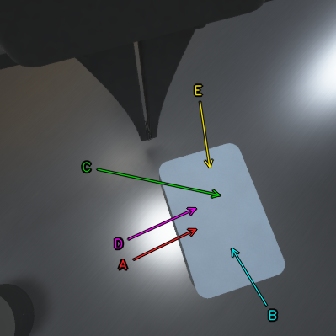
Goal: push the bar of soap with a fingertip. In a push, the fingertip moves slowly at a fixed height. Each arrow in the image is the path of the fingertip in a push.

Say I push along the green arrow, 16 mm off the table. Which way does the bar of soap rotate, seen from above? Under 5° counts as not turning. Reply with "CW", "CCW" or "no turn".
CW

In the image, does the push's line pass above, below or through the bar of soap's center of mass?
Above it

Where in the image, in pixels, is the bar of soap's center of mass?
(214, 216)

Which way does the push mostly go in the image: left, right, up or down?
right
